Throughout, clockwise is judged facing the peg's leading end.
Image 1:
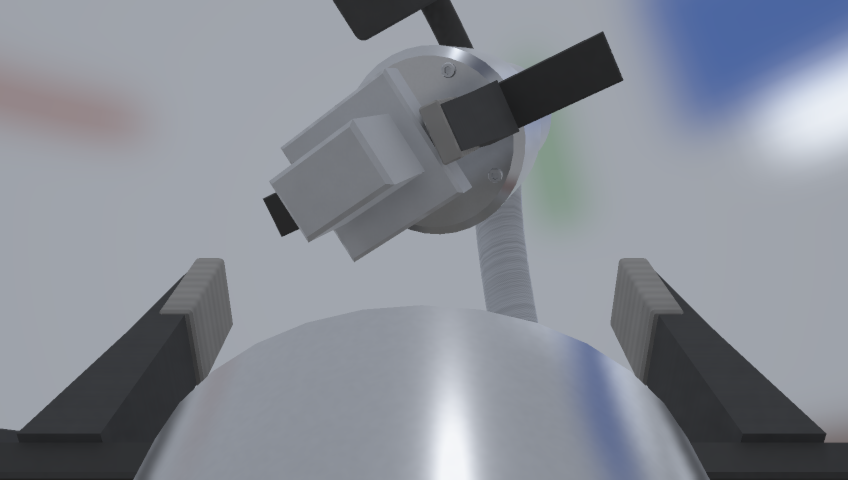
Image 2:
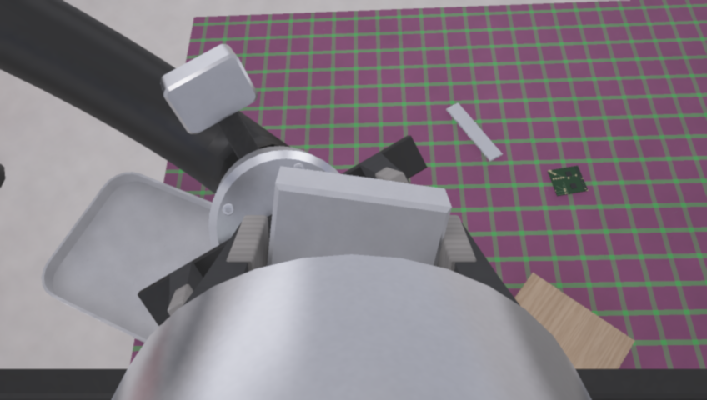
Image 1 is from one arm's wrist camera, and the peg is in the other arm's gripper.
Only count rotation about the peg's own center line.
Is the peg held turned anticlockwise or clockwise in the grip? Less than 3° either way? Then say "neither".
Anticlockwise
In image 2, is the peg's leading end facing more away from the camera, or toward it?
Away
